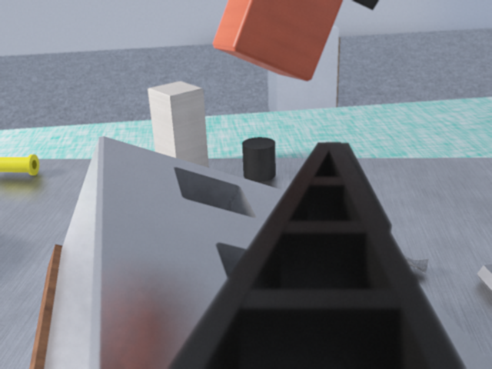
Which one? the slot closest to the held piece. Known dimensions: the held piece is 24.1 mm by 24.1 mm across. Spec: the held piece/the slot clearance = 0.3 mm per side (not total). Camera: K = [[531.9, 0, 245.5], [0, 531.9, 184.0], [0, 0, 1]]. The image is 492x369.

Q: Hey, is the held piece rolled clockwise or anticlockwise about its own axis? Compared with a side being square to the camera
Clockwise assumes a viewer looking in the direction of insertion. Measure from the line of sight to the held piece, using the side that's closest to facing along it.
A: anticlockwise
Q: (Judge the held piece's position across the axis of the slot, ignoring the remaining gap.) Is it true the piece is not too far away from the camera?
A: Yes
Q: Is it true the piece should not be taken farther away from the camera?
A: No
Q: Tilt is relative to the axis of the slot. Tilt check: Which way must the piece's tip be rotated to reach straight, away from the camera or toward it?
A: The tip must be rotated 9° away from the camera.
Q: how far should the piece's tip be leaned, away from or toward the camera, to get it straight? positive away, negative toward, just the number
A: +9°
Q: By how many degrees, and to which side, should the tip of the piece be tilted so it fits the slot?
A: 2° to the left
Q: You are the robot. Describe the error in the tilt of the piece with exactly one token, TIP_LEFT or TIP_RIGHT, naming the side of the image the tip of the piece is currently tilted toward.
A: TIP_RIGHT
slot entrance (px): (213, 191)
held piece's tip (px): (259, 64)
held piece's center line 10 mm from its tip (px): (272, 30)
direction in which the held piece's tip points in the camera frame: [-0.36, 0.92, 0.16]
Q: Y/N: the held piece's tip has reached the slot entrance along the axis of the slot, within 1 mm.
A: no
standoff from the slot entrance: 43 mm
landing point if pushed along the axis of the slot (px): (204, 195)
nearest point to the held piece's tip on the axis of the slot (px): (266, 64)
